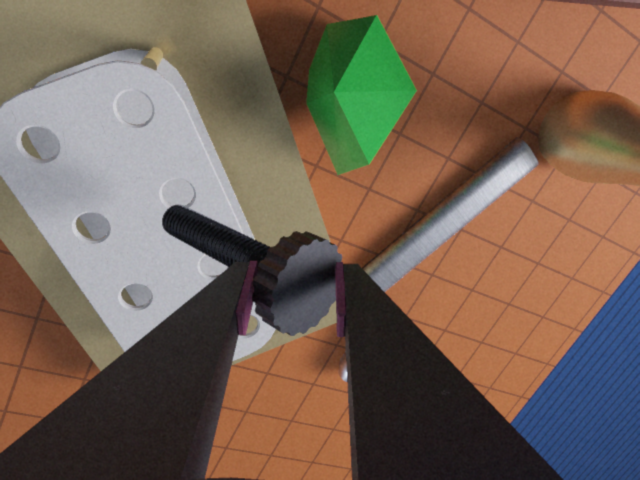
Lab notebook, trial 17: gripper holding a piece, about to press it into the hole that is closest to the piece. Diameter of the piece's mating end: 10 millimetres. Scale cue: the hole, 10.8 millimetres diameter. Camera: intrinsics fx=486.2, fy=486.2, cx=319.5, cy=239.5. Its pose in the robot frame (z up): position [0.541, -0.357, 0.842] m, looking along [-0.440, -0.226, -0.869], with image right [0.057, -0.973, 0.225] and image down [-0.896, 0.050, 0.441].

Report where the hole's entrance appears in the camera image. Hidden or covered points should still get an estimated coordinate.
[177, 194]
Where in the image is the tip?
[175, 219]
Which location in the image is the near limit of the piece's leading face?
[175, 204]
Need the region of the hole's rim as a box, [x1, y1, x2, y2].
[161, 179, 193, 209]
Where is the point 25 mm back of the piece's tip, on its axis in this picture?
[225, 244]
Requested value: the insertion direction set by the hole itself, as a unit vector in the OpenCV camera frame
[-0.22, -0.44, 0.87]
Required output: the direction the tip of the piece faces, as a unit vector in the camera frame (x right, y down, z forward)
[-0.72, -0.30, 0.62]
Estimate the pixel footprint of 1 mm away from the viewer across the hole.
2.7
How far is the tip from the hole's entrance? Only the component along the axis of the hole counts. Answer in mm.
21.8 mm
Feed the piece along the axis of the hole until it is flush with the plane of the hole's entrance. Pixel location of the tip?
[177, 193]
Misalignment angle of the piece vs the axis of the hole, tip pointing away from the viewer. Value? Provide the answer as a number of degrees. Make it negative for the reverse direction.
8
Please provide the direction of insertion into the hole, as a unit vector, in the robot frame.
[0.00, 0.00, -1.00]
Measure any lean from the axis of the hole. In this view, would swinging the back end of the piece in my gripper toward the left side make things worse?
No
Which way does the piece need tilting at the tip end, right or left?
Right
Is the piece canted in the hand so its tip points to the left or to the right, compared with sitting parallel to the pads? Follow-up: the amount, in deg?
47 degrees left
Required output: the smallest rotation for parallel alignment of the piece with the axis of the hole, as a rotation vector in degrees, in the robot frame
[-33, -2, 0]
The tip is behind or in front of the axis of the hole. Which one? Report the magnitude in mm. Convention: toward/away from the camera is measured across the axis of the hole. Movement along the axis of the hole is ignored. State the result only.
0.3 mm in front
